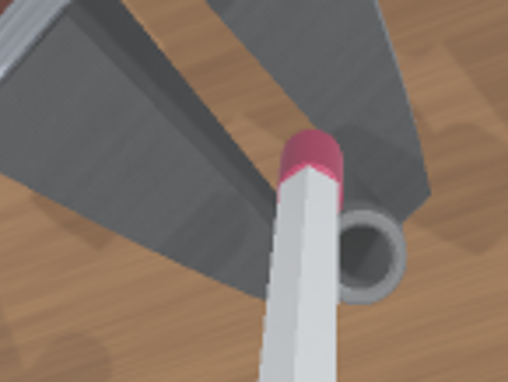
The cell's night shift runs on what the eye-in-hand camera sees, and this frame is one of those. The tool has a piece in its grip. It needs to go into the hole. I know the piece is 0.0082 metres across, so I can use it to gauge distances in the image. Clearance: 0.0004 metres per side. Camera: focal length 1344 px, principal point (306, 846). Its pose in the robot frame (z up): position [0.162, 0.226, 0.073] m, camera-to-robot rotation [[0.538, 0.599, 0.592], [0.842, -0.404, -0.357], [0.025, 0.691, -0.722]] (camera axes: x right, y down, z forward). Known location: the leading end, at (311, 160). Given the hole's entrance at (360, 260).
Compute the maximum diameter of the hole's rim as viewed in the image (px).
65 px
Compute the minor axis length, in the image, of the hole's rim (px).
62 px
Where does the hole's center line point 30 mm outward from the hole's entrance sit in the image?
(371, 350)
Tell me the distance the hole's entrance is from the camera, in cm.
21.1 cm
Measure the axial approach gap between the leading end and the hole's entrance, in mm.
8.7 mm
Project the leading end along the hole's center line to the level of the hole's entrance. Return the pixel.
(310, 139)
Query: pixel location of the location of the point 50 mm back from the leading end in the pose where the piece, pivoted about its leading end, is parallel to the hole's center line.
(321, 320)
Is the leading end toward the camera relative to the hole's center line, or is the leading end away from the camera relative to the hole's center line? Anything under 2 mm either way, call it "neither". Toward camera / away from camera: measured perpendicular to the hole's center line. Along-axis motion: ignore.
Toward
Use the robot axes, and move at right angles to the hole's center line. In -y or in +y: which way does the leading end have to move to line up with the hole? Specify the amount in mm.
-y, 2.5 mm
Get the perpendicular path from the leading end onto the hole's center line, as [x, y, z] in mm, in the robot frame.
[17.4, -2.5, -0.1]
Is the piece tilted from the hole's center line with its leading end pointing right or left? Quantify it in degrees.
Right, 2°
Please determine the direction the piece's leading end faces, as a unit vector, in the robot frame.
[0.02, 0.05, -1.00]
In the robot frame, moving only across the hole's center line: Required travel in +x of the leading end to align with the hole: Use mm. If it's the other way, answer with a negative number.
17.4
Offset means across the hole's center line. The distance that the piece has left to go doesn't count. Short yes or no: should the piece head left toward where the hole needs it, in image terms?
No
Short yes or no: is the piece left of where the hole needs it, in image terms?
Yes
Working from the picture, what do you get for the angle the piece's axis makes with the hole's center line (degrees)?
2°
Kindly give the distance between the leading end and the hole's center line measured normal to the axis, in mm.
17.6 mm
